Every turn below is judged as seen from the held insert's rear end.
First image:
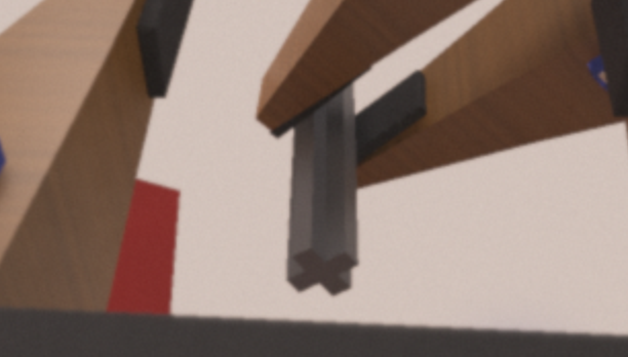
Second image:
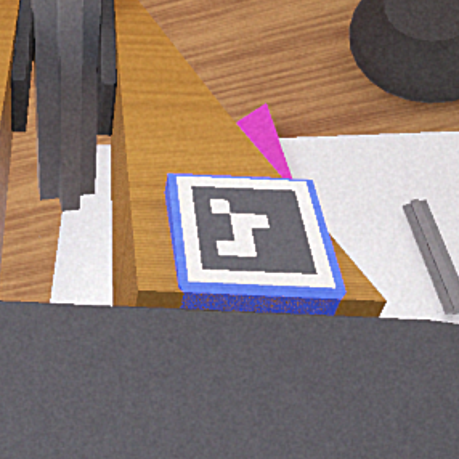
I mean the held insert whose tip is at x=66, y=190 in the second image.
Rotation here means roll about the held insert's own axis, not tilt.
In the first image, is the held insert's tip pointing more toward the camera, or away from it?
toward
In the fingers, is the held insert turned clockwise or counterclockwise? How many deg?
10.5° counterclockwise
